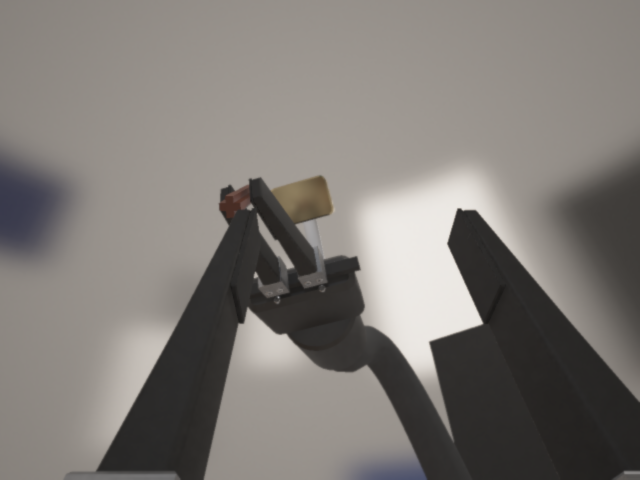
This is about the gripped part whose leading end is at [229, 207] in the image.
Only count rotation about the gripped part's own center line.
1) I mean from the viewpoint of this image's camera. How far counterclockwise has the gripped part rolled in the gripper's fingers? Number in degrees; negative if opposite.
-16
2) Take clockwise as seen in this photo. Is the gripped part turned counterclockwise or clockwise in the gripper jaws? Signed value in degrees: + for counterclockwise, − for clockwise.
-16
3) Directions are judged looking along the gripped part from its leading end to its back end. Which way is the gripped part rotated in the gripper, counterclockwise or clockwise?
clockwise
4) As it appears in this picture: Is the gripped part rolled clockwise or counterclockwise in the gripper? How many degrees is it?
clockwise, 16°
